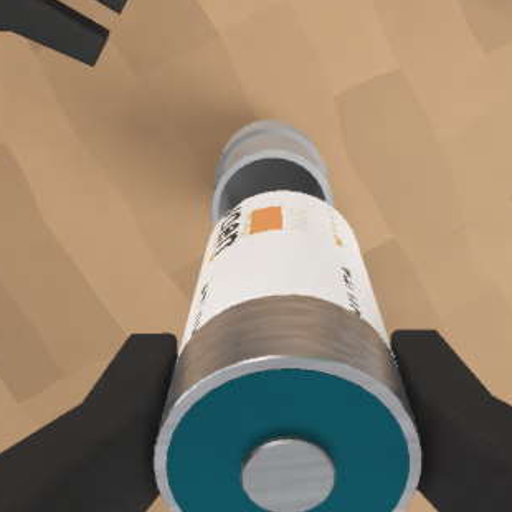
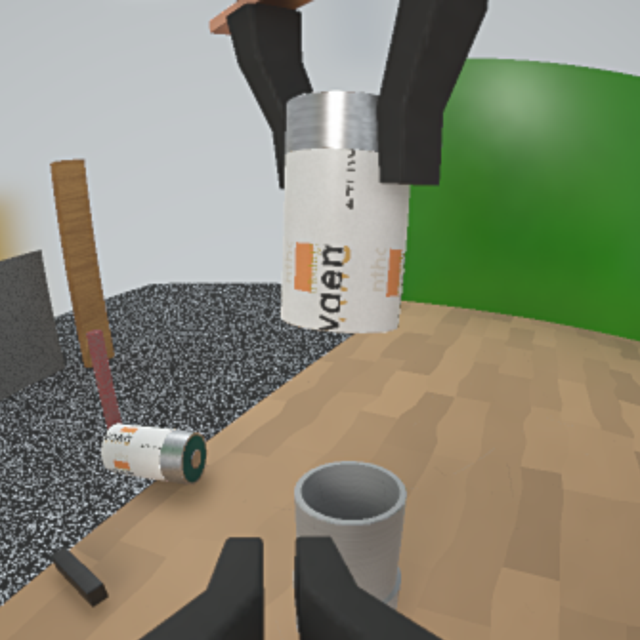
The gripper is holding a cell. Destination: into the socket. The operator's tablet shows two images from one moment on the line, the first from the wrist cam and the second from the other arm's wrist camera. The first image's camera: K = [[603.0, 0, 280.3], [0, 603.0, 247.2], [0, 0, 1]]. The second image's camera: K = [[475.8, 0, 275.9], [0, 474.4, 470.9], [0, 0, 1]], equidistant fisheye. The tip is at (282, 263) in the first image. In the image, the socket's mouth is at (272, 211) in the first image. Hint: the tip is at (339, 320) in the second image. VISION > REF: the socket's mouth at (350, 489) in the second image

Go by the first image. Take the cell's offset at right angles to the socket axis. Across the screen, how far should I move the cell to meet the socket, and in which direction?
1 mm to the left
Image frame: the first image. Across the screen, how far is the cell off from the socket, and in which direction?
1 mm to the right
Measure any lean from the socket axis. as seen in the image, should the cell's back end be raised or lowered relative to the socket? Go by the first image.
it should be raised.
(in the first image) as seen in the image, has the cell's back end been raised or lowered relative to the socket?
it's been lowered.
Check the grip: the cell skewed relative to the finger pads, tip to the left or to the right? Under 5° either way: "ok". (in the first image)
ok
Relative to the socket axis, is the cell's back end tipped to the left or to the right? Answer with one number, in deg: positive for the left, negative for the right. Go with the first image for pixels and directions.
+1
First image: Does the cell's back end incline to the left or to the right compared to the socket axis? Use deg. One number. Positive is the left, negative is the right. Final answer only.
+1
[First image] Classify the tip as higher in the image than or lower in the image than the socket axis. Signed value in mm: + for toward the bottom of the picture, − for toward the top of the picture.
-3
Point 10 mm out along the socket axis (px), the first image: (273, 220)
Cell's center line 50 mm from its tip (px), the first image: (286, 413)
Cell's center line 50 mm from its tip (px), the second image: (348, 144)
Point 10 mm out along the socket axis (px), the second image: (351, 464)
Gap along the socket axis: 58 mm
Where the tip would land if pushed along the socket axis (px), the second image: (340, 491)
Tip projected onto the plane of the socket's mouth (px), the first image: (277, 200)
